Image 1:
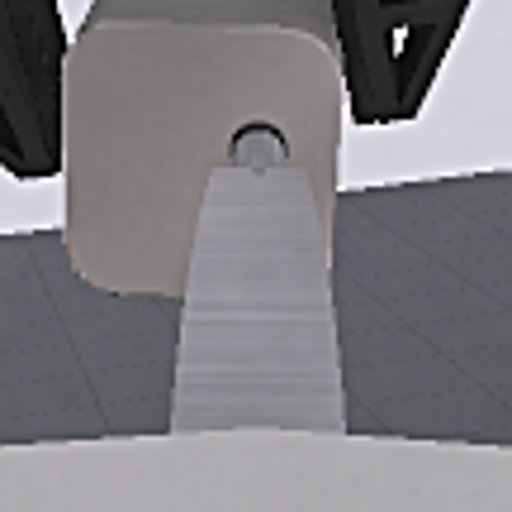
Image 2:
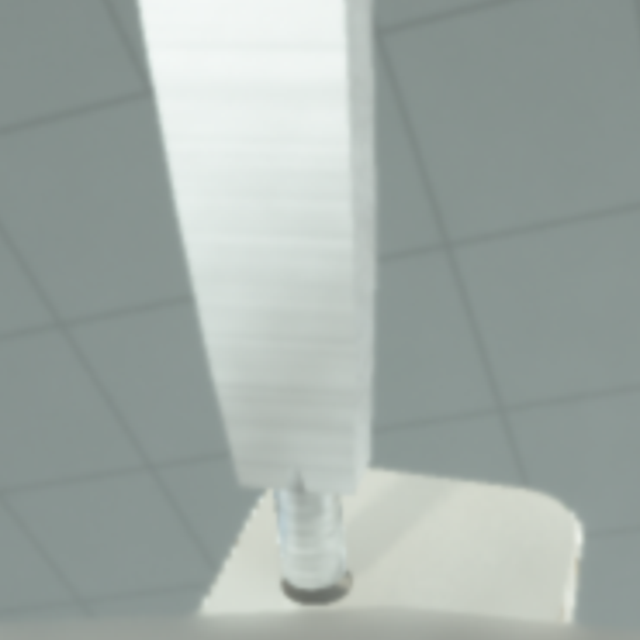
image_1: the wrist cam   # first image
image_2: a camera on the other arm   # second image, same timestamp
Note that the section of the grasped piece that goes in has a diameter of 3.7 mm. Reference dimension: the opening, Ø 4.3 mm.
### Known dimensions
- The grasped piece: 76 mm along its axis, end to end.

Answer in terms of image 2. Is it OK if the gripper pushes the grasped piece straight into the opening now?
No. Swing the grasped piece's rear end 5° closer to the camera, pivoting on its leading end. Then push it straight in.
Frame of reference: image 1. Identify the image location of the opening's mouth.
(258, 149)
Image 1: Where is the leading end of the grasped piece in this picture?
(258, 153)
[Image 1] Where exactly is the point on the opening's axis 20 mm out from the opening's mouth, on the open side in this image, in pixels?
(242, 253)
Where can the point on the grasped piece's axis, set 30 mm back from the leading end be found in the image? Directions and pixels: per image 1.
(258, 363)
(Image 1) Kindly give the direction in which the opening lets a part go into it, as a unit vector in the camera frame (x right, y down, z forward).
[0.06, -0.49, 0.87]
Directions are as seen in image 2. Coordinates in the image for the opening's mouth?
(316, 582)
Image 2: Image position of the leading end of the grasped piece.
(315, 571)
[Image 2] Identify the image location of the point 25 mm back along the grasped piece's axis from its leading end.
(272, 136)
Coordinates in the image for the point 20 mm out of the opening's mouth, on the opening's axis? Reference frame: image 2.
(294, 270)
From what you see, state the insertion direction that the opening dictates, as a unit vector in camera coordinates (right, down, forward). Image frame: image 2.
[0.00, 0.75, 0.66]
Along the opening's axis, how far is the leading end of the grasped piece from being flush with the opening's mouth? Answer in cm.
0.08 cm
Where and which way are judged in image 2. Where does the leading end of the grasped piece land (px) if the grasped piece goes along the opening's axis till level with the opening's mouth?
(315, 582)
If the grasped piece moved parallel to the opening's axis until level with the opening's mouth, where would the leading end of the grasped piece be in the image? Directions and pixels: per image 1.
(259, 150)
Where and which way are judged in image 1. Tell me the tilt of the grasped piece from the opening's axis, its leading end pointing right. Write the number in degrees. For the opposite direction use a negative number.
-3
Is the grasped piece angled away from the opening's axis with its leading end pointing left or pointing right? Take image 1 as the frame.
left
